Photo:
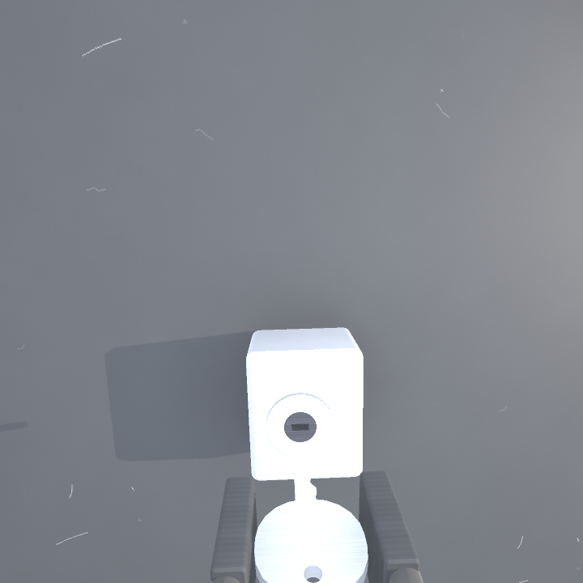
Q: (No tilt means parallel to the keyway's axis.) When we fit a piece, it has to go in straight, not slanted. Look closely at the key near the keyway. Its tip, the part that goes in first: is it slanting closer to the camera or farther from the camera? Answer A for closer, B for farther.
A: A
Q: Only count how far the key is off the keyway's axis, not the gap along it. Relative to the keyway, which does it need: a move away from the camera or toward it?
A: away
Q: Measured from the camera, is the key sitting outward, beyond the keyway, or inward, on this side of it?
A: Inward
